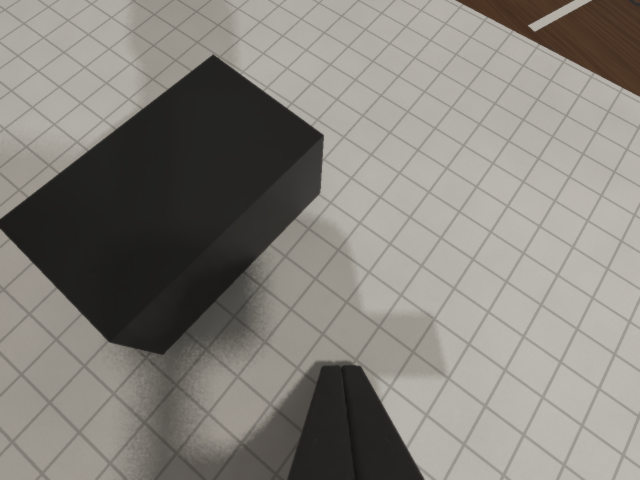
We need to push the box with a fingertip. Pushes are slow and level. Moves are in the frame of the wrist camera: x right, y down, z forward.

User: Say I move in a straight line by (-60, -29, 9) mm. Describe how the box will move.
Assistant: It slides, and turns clockwise by about 25° (seen from above).

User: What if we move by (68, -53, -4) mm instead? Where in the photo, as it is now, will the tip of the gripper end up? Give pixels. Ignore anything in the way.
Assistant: (573, 201)
